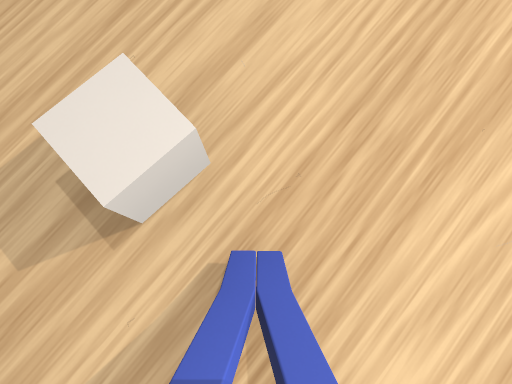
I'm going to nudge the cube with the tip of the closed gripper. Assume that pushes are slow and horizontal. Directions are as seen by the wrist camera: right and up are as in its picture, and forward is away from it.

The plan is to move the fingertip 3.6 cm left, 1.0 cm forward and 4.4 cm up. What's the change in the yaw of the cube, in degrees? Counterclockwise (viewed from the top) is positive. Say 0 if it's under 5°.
29

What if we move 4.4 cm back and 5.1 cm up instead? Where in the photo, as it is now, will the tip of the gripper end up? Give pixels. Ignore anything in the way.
(256, 68)

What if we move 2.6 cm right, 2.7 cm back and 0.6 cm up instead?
(352, 257)
